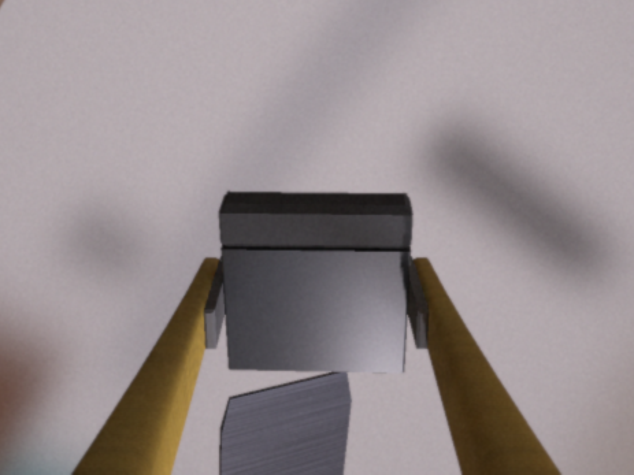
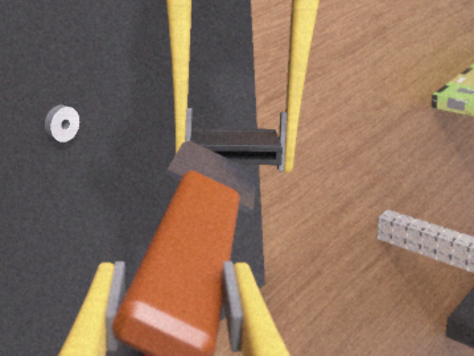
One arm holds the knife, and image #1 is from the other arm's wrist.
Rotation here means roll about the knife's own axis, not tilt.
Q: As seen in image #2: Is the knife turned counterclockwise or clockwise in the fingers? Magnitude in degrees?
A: Clockwise, 24 deg
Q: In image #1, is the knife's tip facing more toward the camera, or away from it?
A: Toward
